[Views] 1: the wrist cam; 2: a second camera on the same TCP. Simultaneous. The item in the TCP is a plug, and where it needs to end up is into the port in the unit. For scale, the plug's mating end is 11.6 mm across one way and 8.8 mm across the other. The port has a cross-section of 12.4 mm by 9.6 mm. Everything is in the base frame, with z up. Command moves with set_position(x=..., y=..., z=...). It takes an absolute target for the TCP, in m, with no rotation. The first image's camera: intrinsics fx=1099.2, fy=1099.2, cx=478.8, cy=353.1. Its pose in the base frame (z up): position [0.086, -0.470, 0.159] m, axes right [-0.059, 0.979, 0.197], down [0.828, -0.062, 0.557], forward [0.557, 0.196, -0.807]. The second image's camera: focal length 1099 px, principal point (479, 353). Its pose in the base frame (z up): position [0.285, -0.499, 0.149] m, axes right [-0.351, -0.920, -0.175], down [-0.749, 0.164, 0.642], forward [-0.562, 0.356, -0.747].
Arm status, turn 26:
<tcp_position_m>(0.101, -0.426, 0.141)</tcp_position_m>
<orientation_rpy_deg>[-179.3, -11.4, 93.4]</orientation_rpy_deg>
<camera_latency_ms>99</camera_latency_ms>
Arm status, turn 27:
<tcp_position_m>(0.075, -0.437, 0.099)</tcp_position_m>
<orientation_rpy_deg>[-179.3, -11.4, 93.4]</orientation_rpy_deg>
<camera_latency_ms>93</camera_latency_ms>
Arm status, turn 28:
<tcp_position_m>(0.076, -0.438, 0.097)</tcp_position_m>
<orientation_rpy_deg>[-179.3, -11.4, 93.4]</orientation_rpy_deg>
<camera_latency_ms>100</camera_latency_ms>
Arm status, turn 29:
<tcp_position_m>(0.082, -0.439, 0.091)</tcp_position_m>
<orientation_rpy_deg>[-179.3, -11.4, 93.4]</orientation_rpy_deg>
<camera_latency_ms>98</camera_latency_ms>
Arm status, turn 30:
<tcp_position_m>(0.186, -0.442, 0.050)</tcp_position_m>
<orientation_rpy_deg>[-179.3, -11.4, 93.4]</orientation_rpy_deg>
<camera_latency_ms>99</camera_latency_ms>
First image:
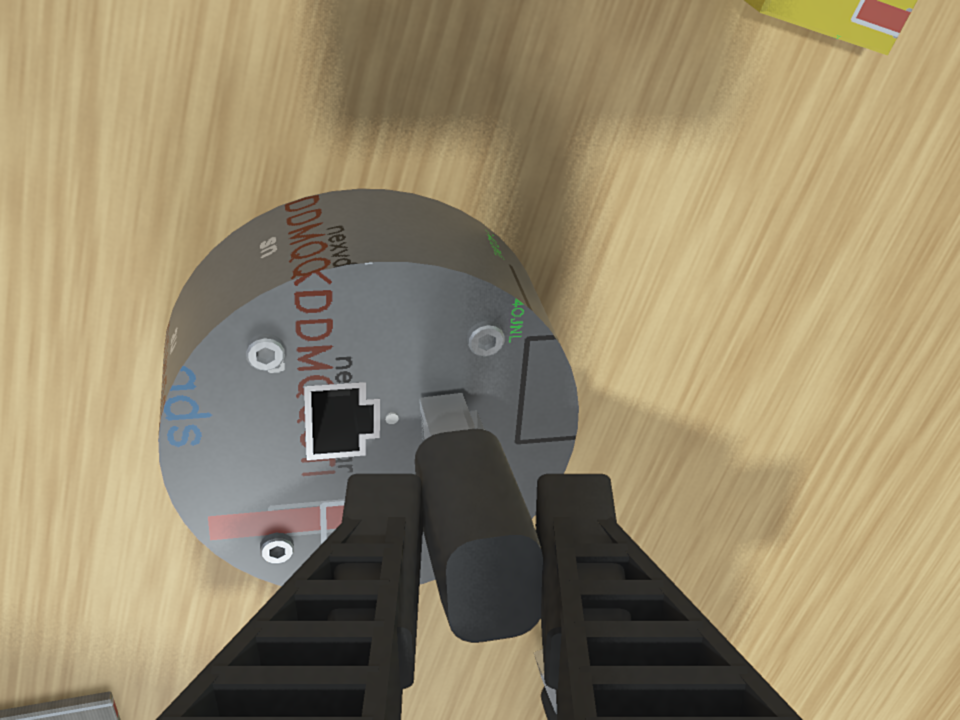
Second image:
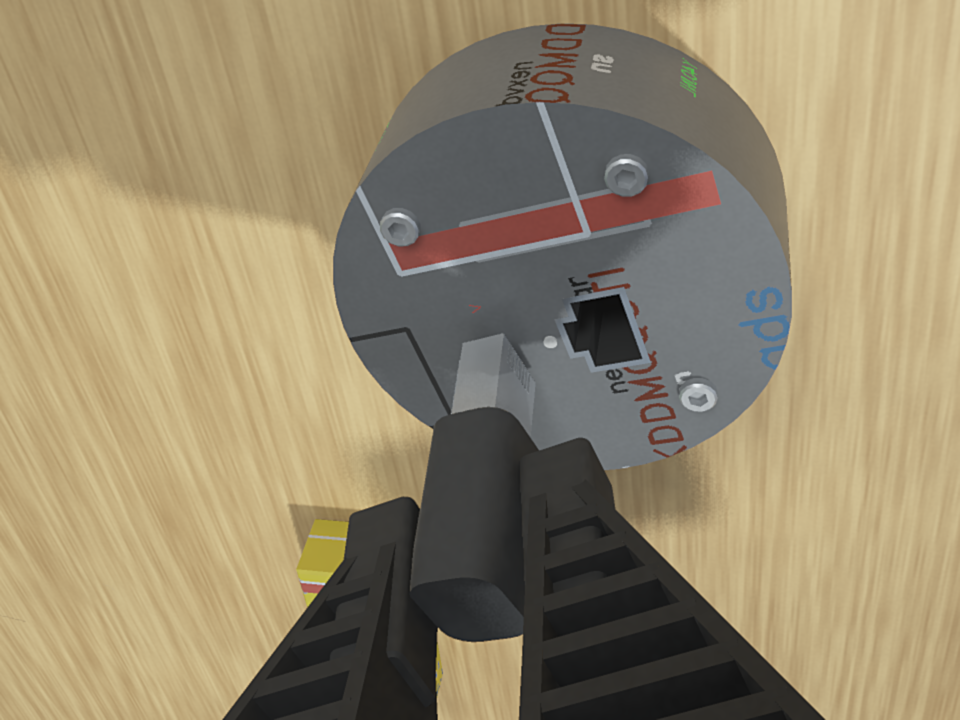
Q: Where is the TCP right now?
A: (0.186, -0.442, 0.050)
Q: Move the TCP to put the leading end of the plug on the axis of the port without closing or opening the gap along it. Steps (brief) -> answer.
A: Now at (0.186, -0.442, 0.050)
Move by (0.000, -0.016, 0.000)
x: 0.186 + 0.000 = 0.186
y: -0.442 - 0.016 = -0.458
z: 0.050 + 0.000 = 0.050
Answer: set_position(x=0.186, y=-0.458, z=0.050)
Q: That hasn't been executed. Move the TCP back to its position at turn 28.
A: set_position(x=0.076, y=-0.438, z=0.097)
